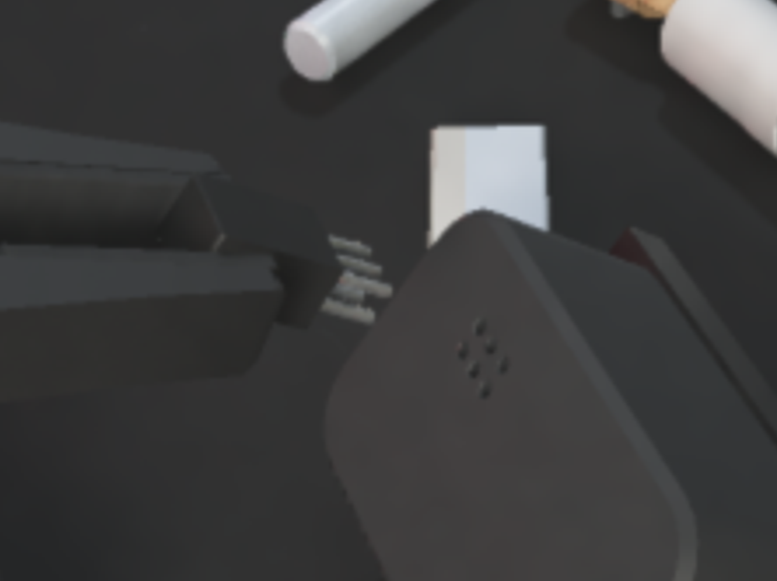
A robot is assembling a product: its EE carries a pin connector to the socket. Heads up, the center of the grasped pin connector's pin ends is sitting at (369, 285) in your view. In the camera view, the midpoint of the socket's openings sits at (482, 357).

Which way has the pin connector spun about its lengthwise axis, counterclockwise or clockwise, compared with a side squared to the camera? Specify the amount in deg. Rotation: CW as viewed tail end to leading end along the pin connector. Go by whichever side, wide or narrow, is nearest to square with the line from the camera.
clockwise, 28 degrees
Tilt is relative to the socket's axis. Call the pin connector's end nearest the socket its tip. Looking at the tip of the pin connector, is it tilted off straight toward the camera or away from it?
Toward
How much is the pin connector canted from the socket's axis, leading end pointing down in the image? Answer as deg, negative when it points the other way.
-2
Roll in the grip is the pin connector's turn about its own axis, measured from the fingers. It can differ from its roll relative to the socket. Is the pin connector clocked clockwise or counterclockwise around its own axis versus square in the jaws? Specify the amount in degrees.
0 degrees
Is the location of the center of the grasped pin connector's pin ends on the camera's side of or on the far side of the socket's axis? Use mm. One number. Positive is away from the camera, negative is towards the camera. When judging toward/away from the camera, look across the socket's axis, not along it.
0
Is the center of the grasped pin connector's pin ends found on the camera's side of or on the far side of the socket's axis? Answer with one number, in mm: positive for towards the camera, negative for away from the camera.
0
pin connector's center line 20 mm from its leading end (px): (224, 243)
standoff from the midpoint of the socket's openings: 20 mm
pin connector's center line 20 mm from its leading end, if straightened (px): (230, 238)
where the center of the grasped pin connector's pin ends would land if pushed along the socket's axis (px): (495, 327)
